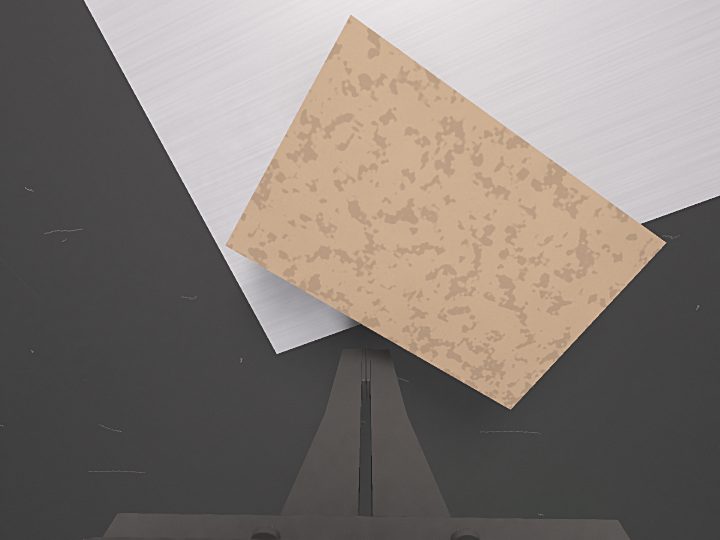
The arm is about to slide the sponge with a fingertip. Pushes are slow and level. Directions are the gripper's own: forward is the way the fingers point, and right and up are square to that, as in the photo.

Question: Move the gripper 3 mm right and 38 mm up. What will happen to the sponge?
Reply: It slides, and turns clockwise by about 10° (seen from above).

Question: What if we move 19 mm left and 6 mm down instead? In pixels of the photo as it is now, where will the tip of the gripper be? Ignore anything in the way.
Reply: (313, 371)
